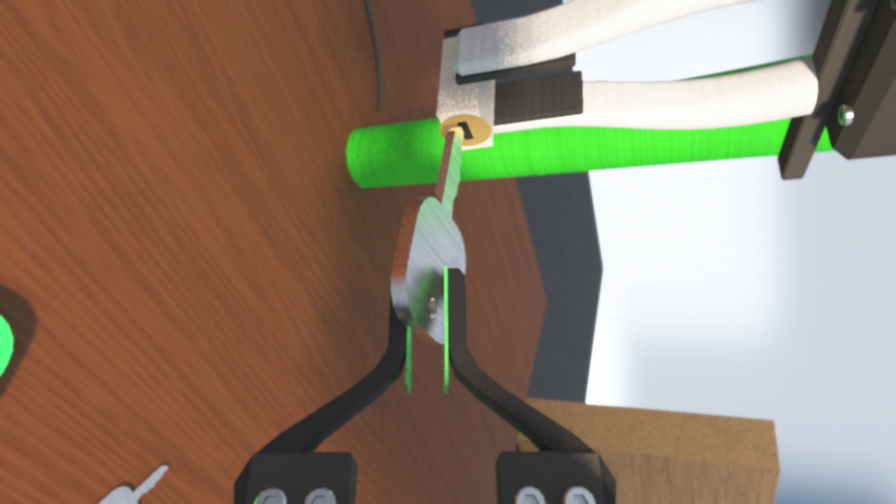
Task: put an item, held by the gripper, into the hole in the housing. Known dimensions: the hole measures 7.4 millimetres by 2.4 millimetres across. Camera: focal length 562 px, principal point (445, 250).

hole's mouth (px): (465, 130)
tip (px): (458, 130)
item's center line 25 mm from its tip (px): (441, 220)
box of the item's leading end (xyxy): [452, 126, 463, 133]
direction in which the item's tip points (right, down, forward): [0.15, -0.89, 0.43]
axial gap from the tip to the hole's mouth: 5 mm
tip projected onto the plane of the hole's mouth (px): (459, 114)
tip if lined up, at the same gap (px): (464, 145)

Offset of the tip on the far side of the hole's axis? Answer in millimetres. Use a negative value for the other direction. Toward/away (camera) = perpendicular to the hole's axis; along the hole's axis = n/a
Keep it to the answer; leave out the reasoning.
-6

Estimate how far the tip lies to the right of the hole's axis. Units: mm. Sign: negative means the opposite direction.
-2

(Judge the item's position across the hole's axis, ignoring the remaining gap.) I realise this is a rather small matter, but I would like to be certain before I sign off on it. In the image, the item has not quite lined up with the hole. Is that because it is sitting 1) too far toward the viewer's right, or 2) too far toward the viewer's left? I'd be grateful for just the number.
2

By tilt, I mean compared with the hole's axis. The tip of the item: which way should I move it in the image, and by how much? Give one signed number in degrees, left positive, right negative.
5°

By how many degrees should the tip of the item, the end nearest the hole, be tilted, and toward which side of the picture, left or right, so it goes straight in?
5° to the left

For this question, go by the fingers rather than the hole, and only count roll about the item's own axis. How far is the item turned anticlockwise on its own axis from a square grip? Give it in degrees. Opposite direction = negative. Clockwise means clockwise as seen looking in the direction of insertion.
22
